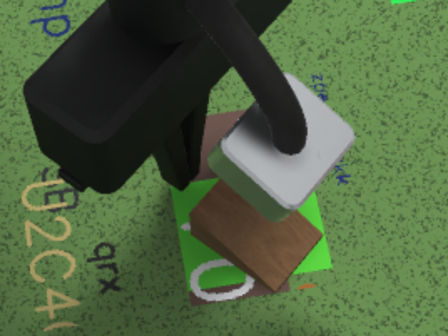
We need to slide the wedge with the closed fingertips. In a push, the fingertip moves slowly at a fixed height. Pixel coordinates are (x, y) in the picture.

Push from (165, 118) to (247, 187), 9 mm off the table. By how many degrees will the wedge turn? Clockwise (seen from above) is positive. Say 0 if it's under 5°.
13
